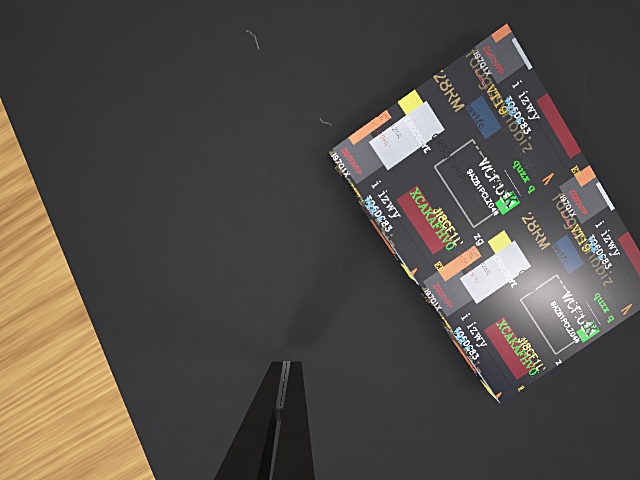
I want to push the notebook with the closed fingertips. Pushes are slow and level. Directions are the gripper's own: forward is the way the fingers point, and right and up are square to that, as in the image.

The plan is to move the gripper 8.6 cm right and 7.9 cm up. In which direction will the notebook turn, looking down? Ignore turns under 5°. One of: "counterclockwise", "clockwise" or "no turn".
clockwise
